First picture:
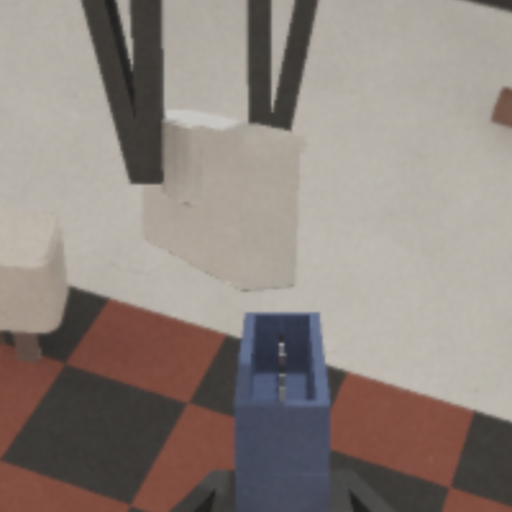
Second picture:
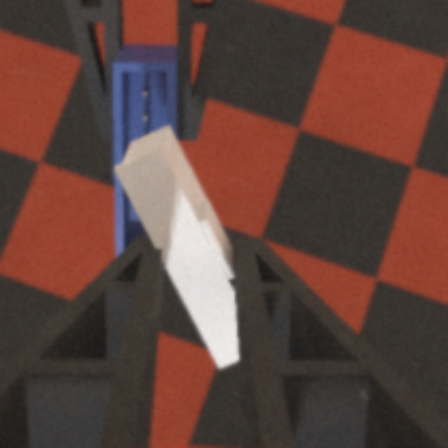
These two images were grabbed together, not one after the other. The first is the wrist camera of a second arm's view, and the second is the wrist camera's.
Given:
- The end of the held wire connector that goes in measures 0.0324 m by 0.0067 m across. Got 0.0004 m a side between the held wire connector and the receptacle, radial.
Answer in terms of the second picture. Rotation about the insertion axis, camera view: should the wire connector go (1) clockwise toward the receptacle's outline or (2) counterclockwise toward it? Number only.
1
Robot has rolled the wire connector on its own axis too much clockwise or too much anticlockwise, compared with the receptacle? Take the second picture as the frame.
anticlockwise
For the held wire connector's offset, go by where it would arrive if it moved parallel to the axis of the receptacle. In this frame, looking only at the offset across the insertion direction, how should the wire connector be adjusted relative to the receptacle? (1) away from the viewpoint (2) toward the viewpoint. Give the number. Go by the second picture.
2
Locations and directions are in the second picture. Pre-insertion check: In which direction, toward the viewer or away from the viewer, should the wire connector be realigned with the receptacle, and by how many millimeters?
Toward the viewer, 5 mm
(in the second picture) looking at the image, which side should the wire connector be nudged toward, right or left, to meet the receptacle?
left
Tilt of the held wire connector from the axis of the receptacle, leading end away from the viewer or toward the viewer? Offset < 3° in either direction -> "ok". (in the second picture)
ok
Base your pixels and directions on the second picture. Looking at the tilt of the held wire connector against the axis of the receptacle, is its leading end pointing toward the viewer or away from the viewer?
Toward
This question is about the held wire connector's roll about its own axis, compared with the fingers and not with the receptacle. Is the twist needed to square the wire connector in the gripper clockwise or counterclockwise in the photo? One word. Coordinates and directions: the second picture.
clockwise
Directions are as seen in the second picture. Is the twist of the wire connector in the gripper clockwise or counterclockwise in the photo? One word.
counterclockwise
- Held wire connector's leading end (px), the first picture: (212, 261)
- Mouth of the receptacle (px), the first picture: (282, 352)
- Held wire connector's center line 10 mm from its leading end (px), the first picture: (212, 180)
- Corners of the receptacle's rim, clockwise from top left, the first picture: (254, 314), (309, 314), (316, 400), (247, 400)
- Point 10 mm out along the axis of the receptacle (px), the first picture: (282, 272)
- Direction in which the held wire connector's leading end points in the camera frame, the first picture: [-0.03, 0.95, 0.31]
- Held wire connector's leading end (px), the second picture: (195, 221)
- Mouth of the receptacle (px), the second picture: (144, 168)
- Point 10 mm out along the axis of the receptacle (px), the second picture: (140, 185)
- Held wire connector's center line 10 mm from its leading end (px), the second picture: (193, 244)
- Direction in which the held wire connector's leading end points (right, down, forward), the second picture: [0.02, -0.29, 0.96]
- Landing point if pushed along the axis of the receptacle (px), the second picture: (195, 203)
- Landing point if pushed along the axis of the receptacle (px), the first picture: (213, 337)
